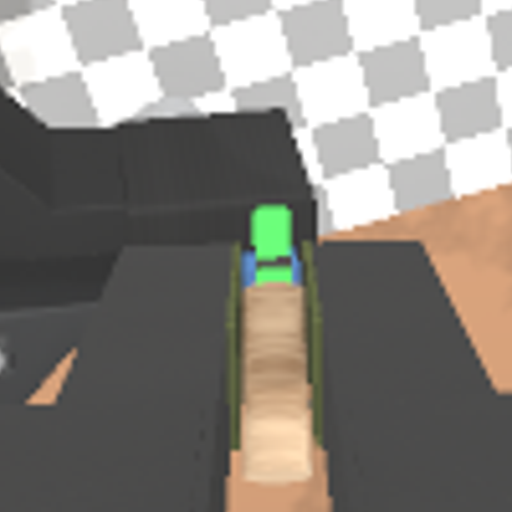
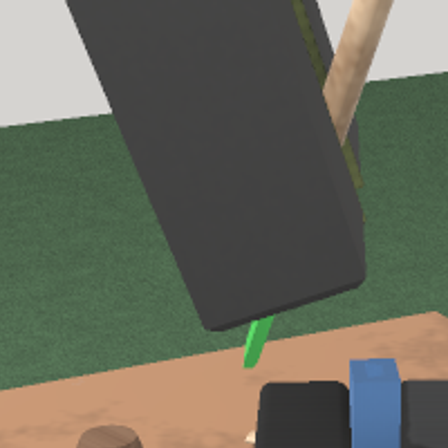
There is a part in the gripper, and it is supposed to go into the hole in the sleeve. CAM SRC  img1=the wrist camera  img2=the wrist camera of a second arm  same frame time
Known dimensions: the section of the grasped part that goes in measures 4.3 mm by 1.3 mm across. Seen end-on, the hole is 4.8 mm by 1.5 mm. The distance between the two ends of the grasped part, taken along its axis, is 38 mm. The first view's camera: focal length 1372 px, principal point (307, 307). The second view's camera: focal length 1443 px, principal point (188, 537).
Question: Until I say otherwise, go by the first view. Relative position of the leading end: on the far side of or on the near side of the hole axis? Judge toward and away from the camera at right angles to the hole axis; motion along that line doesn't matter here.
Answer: Near side
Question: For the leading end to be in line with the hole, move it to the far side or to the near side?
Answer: Far side
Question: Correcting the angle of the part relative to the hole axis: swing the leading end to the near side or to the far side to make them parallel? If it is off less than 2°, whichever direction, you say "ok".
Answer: Far side
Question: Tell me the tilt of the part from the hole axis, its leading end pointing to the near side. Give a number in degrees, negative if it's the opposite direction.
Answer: 15
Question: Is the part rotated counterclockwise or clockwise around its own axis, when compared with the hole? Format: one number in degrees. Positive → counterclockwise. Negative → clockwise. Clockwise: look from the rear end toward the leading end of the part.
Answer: 0
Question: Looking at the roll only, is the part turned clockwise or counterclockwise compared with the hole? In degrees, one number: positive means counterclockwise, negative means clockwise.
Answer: 0
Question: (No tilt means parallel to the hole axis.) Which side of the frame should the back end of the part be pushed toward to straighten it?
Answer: Right
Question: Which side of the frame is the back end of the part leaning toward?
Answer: Left
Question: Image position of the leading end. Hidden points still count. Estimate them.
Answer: (271, 209)
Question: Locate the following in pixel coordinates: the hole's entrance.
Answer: (272, 282)
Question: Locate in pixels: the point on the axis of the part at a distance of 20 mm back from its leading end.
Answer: (274, 338)
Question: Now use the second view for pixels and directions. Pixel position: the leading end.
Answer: (248, 362)
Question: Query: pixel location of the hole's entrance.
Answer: (374, 370)
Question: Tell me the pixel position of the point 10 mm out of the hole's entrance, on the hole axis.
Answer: (375, 261)
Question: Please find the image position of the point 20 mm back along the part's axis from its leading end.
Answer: (318, 160)
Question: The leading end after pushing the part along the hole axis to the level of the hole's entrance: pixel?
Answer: (248, 372)
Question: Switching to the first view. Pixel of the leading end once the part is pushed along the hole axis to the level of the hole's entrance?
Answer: (270, 205)
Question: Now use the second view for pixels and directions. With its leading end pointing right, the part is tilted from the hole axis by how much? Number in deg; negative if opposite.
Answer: -19
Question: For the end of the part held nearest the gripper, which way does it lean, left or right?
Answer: right
